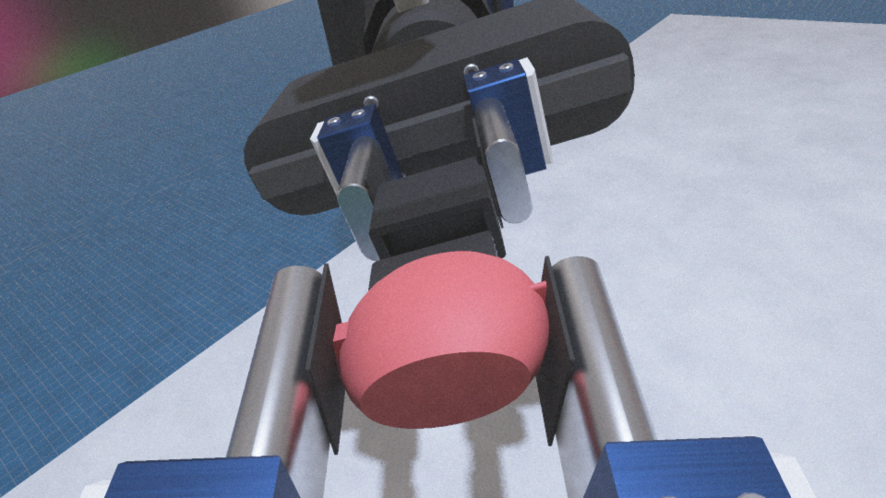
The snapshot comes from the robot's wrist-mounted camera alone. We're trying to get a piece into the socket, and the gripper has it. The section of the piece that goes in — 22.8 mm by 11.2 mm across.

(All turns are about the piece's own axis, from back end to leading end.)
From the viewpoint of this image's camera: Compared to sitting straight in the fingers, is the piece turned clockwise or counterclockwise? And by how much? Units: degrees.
Counterclockwise, 16°
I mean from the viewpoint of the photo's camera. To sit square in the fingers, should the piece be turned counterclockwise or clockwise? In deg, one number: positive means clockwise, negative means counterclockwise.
+16
